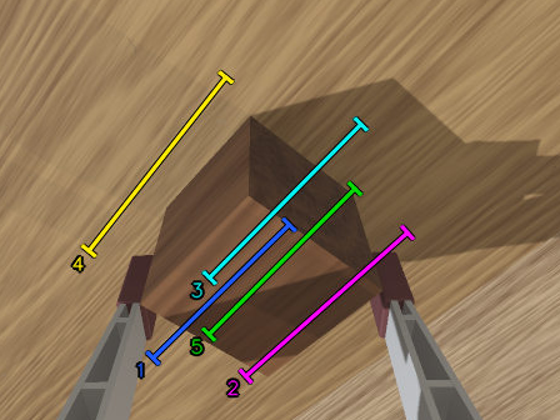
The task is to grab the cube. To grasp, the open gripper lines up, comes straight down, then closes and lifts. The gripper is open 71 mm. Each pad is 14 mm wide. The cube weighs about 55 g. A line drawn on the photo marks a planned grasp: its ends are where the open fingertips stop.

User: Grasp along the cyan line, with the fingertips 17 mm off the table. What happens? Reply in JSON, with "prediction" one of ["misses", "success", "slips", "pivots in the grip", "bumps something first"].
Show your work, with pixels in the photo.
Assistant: Open fingertips: [209, 277] and [360, 124]
Way in: clear.
The fingers overlap it by 28 mm from their tips.
Width at the pads: 44 mm
Once gripped, the pads press on it head-on.
Weight: about 55 g
Center of mass: [259, 243], 1 mm horizontally from the middle of where it's gripped
The pads can hold that.
Answer: {"prediction": "success"}
